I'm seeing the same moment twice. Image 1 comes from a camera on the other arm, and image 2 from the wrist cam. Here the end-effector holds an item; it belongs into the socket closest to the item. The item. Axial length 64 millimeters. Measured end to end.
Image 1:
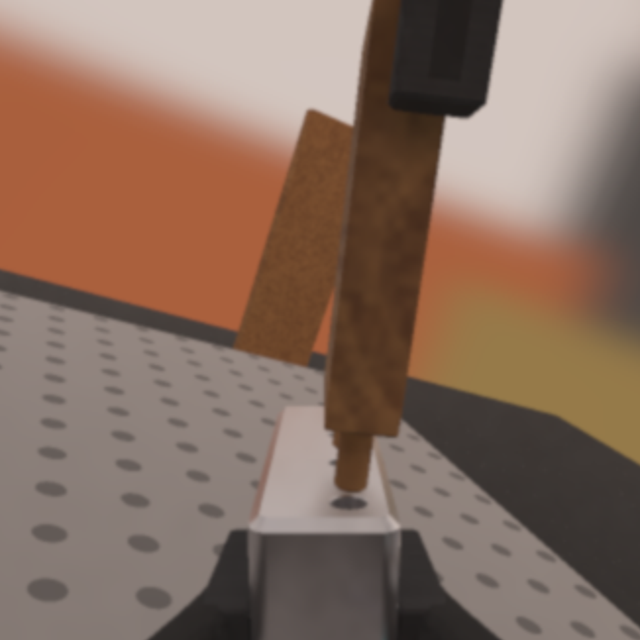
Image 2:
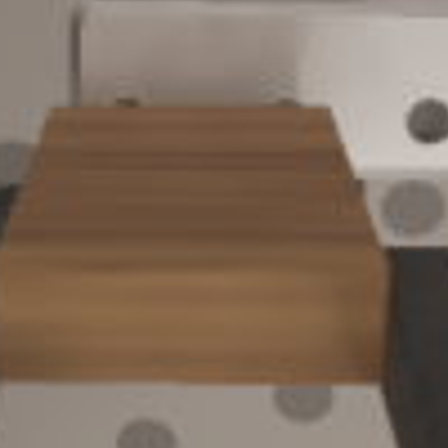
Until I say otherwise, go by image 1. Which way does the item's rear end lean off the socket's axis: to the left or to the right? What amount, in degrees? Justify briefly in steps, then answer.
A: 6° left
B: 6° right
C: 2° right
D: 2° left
Leading end at (347,466)
50 mm back along its center line: (391,129)
If it were straight, that would be at (350,127)
The difference has a component of 40.2 px to the right
At about 7.16 px/mm, that's 40.2 / 7.16 = 5.6 mm
Its rear end leans asin(5.6 / 50) = 6° that way, so its leading end points to the left
Final answer: B
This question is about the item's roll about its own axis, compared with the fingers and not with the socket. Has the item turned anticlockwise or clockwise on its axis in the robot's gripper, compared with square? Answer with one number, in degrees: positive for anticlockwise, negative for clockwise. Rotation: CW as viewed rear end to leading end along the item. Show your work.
Across its leading end, its midline runs from (332,465) to (362,468)
Square in the fingers, that would run from (332,465) to (362,468)
So it's rolled about 0°
Final answer: 0
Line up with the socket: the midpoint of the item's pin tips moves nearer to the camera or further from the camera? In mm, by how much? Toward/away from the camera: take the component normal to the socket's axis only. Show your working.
Leading end at (347,466), socket at (346,480)
Gap along the axis ≈ 3.0 mm
Pushed straight in, it lands at (347,484)
Its miss has a component of 3.9 px nearer to the camera
Scale that way ≈ 2.1 px/mm
Offset = 3.9 / 2.1 = 1.9 mm
Final answer: Further, 1.9 mm
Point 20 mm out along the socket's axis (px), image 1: (347,359)
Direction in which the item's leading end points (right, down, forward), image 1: [-0.11, 0.96, 0.27]
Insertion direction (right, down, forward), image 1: [0.00, 0.97, 0.26]
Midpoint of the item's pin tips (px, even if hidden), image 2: (190,124)
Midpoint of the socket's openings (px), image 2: (205,120)
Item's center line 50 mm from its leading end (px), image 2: (189,267)
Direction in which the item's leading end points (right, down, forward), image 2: [0.01, -0.17, 0.99]
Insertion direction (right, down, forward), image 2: [0.00, -0.06, 1.00]
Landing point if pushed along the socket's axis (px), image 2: (190,121)
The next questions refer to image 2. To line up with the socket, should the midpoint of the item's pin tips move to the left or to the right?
Right
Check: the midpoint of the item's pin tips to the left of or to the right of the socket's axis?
Left
